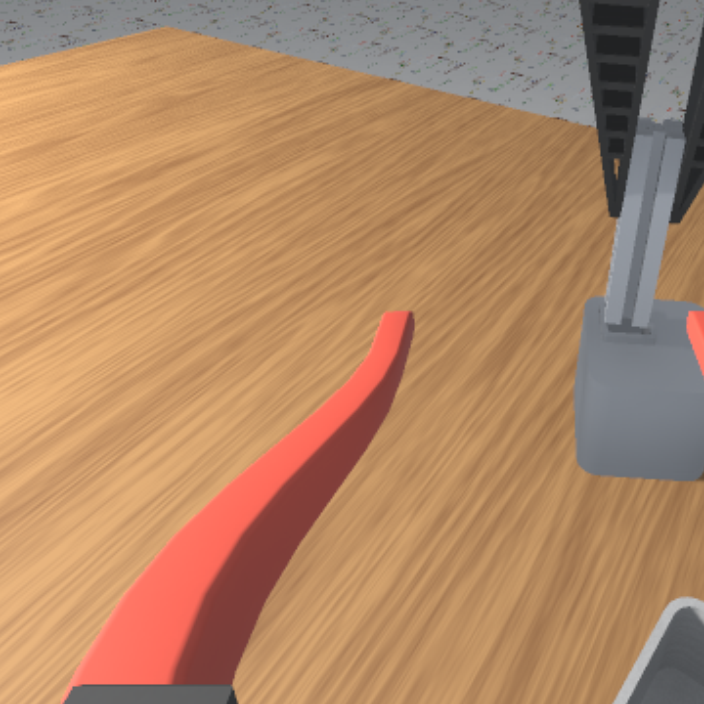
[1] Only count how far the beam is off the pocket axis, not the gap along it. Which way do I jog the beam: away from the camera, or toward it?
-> away

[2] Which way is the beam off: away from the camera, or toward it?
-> toward

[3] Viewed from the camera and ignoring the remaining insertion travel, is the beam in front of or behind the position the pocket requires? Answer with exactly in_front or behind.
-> in_front

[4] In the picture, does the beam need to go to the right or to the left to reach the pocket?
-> It needs to go to the right.
